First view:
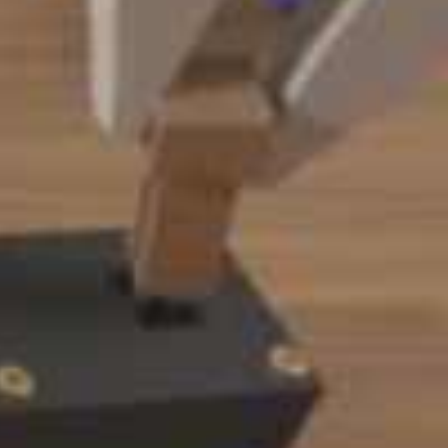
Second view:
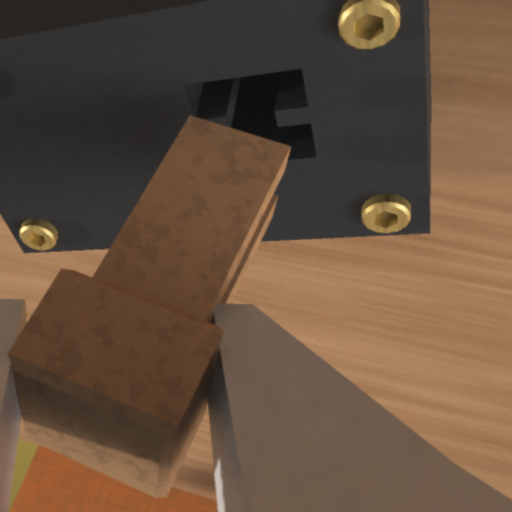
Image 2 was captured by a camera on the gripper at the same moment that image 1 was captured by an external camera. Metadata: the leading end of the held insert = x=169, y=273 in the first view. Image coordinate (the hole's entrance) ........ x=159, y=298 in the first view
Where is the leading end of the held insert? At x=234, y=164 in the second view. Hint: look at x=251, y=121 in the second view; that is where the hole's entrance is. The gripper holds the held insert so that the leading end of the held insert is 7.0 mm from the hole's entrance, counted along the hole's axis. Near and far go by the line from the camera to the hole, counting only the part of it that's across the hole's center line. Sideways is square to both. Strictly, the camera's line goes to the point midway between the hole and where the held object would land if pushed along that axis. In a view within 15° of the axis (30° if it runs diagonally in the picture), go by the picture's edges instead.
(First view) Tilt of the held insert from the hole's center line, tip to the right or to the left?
right
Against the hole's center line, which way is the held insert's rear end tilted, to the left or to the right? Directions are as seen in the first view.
left
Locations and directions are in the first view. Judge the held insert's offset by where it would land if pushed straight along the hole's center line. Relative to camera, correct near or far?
Far
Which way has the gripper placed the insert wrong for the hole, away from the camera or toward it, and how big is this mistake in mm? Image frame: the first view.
Toward the camera, 2 mm.
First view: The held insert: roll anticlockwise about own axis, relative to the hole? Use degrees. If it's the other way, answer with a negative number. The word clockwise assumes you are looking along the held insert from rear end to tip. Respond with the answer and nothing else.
-19
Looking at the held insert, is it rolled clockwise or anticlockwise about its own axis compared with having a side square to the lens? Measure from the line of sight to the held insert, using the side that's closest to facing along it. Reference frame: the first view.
anticlockwise
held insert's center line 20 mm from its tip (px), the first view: x=187, y=188
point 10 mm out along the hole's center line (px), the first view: x=181, y=258
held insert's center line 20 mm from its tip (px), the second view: x=172, y=278
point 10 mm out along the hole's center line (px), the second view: x=241, y=176
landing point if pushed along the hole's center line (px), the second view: x=241, y=127
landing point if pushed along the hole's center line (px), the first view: x=154, y=301
